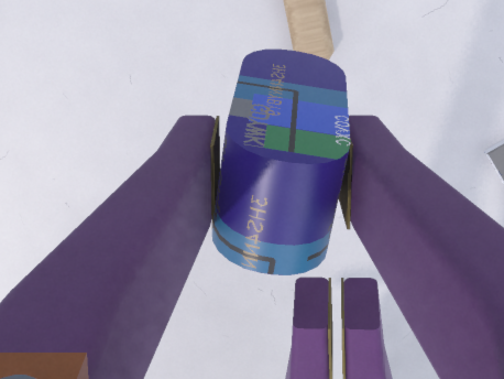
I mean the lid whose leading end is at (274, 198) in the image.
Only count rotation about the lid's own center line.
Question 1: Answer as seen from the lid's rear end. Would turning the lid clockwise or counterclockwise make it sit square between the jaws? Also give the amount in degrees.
4° counterclockwise

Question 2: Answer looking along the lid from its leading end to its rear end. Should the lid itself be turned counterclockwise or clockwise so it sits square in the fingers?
clockwise

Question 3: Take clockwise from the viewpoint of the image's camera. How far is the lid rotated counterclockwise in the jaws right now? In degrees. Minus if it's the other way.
-4

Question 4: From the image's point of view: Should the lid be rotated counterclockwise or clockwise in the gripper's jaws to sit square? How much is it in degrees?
4° counterclockwise
